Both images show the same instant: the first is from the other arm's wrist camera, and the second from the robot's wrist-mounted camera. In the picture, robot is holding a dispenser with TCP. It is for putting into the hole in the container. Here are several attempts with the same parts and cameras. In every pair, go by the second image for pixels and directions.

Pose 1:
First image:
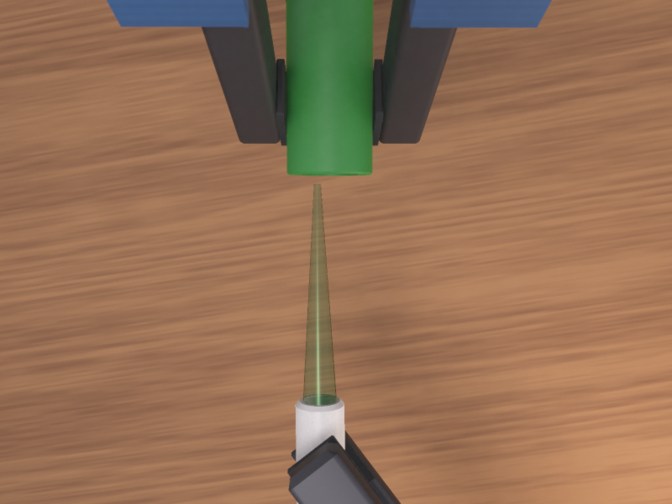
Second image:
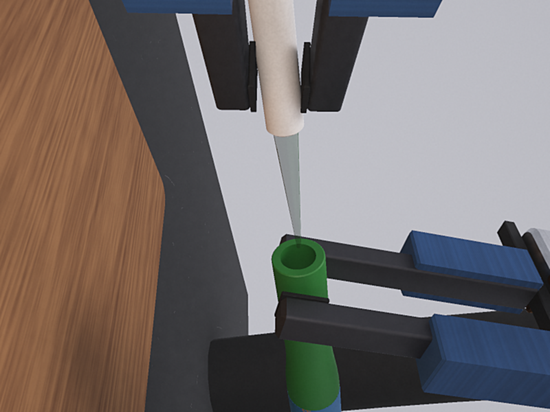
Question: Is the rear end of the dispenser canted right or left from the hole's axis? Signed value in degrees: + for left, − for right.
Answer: +0.1
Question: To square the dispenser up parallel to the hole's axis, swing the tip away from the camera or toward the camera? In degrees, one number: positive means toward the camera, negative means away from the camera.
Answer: +0.5
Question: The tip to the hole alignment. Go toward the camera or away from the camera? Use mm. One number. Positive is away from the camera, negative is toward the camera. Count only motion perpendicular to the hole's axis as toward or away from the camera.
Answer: -2.8
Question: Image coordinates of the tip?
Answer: (299, 246)
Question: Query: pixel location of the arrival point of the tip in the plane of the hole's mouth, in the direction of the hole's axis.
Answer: (299, 250)
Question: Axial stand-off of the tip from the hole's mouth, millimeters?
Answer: 2.1 mm

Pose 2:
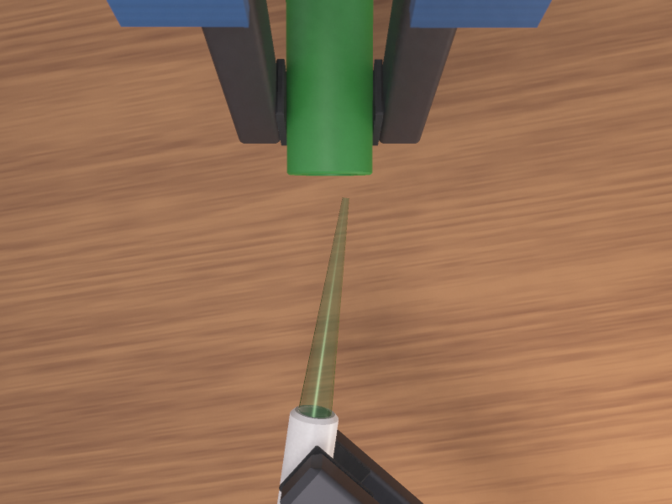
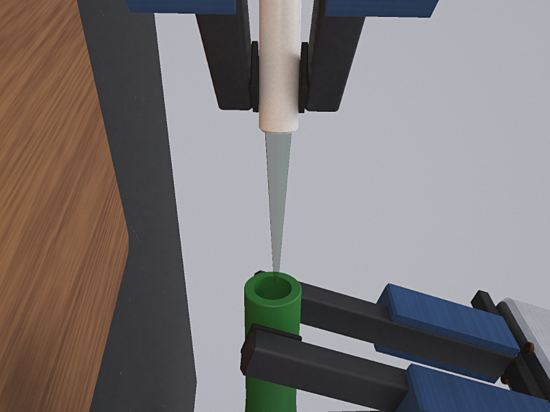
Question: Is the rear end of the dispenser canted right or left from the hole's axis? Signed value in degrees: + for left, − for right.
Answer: +0.2
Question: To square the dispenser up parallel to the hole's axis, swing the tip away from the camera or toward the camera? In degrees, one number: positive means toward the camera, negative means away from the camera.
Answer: -8.2
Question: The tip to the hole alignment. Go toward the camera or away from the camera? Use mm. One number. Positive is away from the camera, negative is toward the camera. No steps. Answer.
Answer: +3.8
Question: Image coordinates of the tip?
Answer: (276, 281)
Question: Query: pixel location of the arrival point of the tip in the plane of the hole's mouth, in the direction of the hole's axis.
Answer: (275, 294)
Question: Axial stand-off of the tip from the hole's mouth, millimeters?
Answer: 5.4 mm

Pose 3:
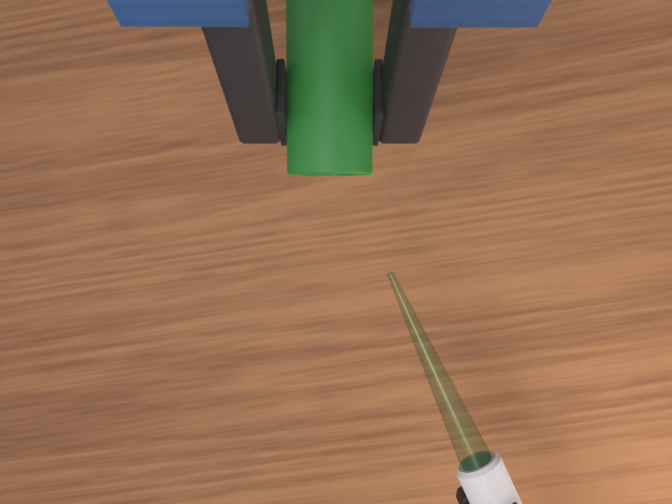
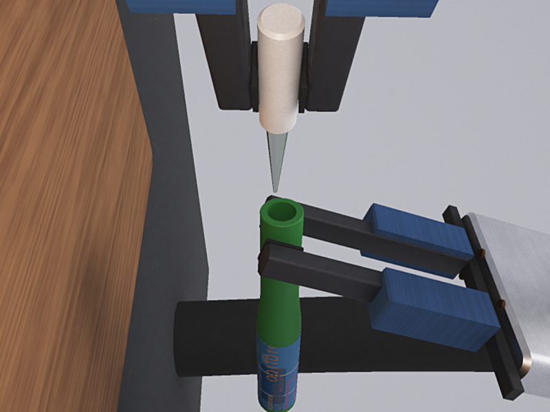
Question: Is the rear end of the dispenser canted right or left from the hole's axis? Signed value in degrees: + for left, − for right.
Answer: -0.7
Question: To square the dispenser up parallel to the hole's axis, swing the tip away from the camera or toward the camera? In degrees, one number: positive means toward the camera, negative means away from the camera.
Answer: +24.9
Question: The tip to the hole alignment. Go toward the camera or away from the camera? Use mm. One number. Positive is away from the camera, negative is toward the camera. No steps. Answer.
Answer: +14.6
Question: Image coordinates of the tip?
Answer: (275, 191)
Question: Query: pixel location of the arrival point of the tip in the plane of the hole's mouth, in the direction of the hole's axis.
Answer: (274, 233)
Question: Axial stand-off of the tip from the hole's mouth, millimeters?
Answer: 23.5 mm

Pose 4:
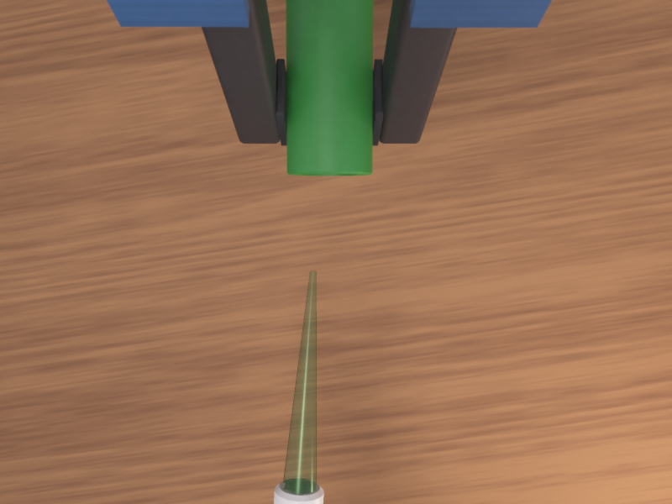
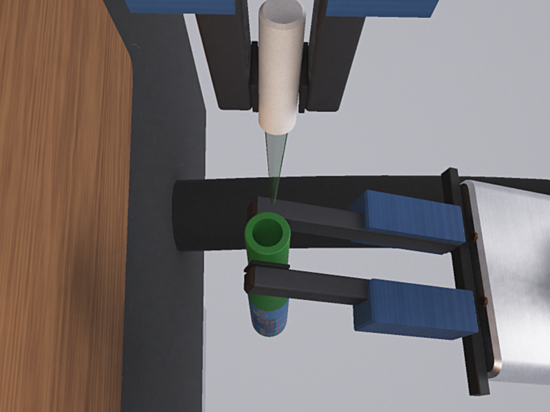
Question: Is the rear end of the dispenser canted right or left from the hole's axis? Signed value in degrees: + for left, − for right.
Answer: -1.4
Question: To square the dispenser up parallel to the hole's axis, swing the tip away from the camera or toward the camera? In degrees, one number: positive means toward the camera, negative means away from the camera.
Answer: -3.8
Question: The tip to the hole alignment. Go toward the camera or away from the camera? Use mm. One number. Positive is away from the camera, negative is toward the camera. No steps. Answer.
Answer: -3.8
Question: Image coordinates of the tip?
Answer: (272, 202)
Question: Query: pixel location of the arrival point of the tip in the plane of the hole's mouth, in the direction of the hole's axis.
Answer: (272, 224)
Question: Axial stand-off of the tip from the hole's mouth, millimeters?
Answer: 22.4 mm

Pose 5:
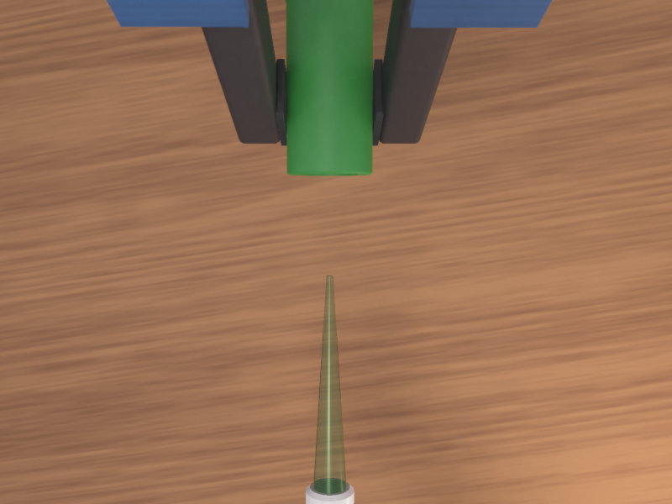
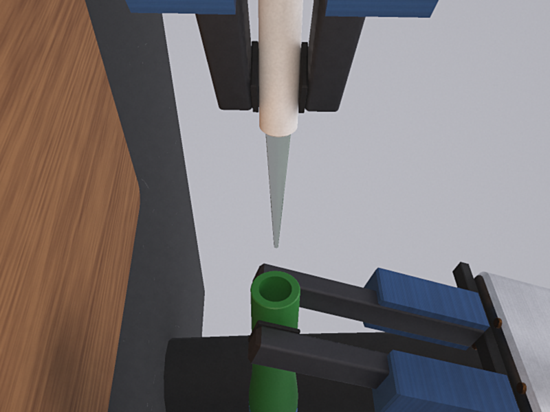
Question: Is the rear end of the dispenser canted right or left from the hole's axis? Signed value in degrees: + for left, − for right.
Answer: 0.0
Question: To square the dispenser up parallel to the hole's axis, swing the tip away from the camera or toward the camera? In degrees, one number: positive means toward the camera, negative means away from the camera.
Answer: 0.0
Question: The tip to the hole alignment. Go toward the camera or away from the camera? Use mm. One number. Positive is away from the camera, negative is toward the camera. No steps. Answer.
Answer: 0.0
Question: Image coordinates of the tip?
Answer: (276, 246)
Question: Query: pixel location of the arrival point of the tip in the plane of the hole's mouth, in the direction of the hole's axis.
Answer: (275, 288)
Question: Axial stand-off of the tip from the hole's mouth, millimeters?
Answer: 23.8 mm
